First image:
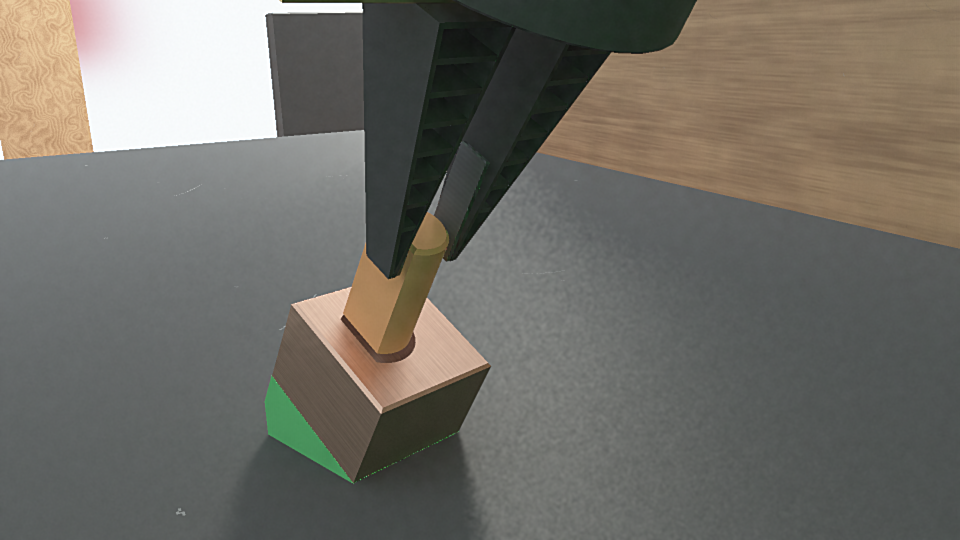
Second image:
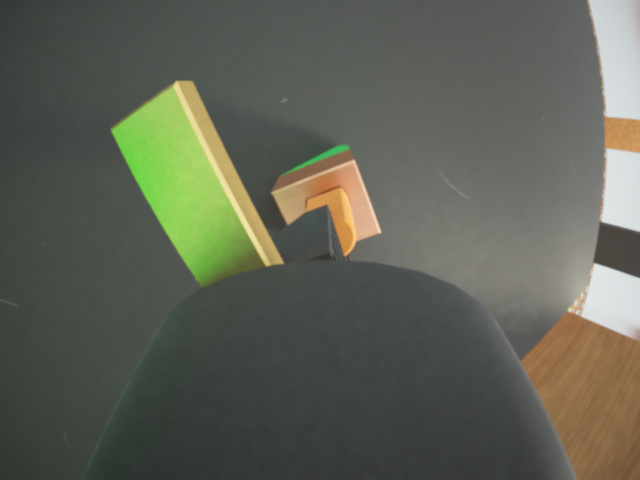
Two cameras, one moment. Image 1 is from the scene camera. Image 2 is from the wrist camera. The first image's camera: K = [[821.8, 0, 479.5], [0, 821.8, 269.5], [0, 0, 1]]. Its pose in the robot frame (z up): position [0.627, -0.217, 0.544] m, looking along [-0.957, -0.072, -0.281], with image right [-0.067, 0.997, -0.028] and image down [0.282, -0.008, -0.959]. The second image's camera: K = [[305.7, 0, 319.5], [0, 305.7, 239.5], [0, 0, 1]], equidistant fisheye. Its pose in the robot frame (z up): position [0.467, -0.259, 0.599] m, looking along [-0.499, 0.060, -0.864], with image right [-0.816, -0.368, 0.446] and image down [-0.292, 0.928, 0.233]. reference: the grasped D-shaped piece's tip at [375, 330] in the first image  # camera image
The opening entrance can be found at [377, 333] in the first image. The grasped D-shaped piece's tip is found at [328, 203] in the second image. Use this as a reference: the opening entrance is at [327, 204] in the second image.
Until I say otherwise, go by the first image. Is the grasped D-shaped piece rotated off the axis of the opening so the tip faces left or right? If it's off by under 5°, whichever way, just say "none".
none
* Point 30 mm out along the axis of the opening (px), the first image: [403, 262]
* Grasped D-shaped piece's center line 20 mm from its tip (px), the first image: [391, 283]
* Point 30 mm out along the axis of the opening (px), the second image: [328, 227]
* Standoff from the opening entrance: 1 mm
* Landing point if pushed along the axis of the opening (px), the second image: [328, 202]
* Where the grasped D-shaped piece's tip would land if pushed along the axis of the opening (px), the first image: [374, 332]
